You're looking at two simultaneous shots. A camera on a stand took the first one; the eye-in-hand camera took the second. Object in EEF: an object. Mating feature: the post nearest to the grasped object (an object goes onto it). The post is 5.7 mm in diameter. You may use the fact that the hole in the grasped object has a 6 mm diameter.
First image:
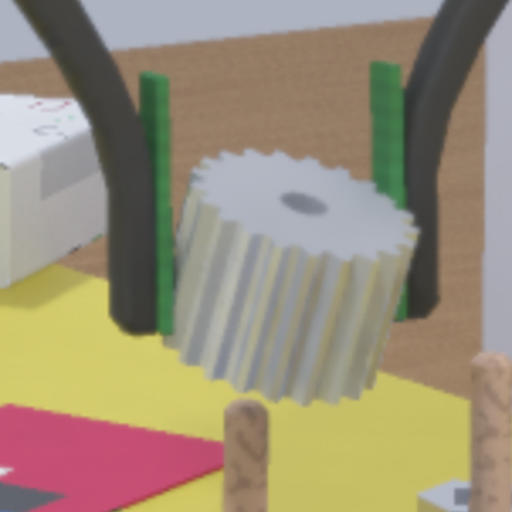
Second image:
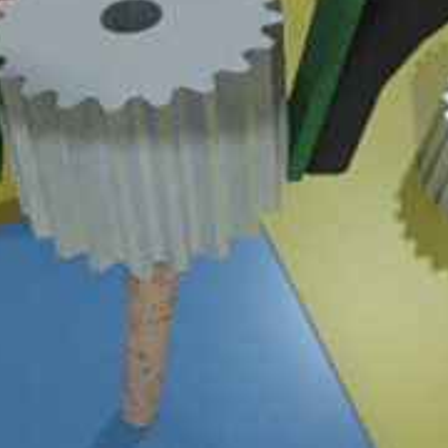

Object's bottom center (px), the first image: [264, 347]
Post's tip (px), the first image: [246, 402]
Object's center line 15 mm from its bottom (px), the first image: [293, 241]
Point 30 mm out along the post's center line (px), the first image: [249, 168]
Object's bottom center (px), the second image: [153, 175]
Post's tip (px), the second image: [155, 253]
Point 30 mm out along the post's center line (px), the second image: [170, 92]
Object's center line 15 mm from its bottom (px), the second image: [137, 61]
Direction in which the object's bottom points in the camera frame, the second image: [0.14, 0.74, 0.66]
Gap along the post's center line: 0.8 cm
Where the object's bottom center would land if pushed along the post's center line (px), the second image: [150, 214]
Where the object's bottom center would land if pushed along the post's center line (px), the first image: [263, 411]
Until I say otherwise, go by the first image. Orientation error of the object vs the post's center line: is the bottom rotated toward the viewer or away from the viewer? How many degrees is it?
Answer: Away, 13.0°
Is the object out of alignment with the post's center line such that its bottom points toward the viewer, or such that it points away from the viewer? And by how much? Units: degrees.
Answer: Away, 13.0°
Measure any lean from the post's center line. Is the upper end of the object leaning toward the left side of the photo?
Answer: No
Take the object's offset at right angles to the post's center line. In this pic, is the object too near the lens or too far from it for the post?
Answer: Too near
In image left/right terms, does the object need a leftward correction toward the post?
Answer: Yes
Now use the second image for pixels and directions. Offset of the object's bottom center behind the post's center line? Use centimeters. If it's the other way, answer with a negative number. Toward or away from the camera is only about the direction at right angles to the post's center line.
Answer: 0.5
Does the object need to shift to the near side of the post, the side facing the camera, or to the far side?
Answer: near
